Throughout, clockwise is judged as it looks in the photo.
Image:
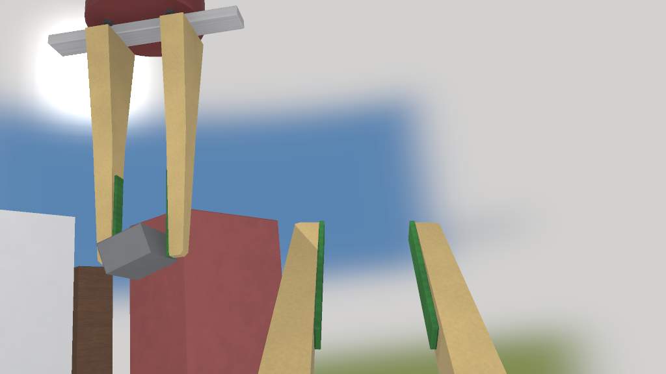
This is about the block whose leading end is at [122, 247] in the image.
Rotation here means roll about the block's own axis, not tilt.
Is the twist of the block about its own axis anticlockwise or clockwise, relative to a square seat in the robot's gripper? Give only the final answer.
anticlockwise
